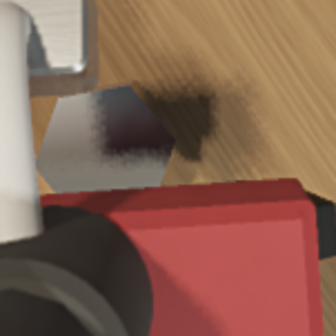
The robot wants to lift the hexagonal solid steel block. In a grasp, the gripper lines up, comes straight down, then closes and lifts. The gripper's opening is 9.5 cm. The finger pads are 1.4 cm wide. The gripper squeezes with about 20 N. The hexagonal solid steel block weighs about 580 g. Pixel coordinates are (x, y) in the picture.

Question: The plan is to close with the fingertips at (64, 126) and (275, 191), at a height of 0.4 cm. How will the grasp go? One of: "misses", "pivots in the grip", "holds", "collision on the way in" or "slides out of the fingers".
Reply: collision on the way in
